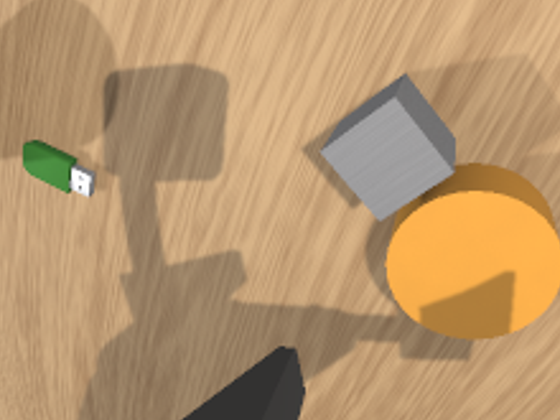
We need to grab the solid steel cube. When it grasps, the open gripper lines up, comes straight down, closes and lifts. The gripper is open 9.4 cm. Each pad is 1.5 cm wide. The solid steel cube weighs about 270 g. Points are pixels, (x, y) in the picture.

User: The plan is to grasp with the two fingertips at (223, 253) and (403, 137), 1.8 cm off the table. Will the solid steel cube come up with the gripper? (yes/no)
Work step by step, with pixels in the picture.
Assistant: Way in: a finger hits the solid steel cube at (388, 137).
Answer: no
